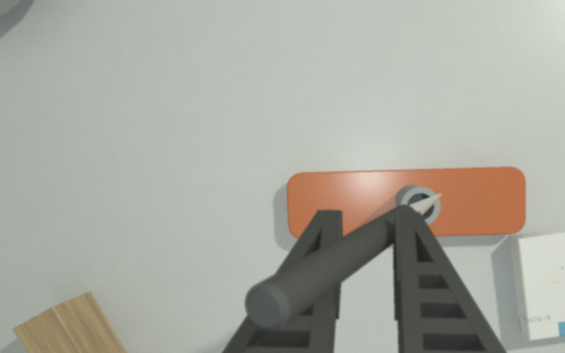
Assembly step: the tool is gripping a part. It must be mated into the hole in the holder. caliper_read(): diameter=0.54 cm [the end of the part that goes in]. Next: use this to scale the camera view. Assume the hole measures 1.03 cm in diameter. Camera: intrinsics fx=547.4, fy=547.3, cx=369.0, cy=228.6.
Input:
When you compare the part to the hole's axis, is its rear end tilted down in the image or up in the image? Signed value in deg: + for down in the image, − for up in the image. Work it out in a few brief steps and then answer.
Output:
Tip at (439, 195)
50 mm back along its center line: (397, 222)
If it were straight, that would be at (465, 202)
The difference has a component of 20.8 px down in the image
At about 4.03 px/mm, that's 20.8 / 4.03 = 5.2 mm
Its rear end leans asin(5.2 / 50) = 6° that way, so its tip points up in the image
Answer: 6
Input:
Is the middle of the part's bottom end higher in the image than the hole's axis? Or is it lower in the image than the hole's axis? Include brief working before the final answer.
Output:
Tip at (439, 195), hole at (420, 206)
Gap along the axis ≈ 20.5 mm
Pushed straight in, it lands at (432, 193)
Its miss has a component of 13.6 px up in the image
Scale that way ≈ 2.68 px/mm
Offset = 13.6 / 2.68 = 5.1 mm
Answer: higher
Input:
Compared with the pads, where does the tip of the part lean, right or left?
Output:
right
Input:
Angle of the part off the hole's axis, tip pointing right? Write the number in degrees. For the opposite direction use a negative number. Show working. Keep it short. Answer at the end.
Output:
Tip at (439, 195)
50 mm back along its center line: (397, 222)
If it were straight, that would be at (465, 202)
The difference has a component of 66.9 px left
At about 4.04 px/mm, that's 66.9 / 4.04 = 16.6 mm
Its rear end leans asin(16.6 / 50) = 19° that way, so its tip points right
Answer: 19
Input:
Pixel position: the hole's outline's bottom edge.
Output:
(420, 220)
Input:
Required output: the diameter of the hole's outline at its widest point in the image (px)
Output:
28 px
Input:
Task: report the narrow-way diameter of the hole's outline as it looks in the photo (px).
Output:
27 px
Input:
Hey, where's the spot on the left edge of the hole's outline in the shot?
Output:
(406, 206)
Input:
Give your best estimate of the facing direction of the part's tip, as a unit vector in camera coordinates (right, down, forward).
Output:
[0.33, -0.20, 0.92]
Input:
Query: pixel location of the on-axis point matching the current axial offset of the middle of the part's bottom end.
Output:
(426, 210)
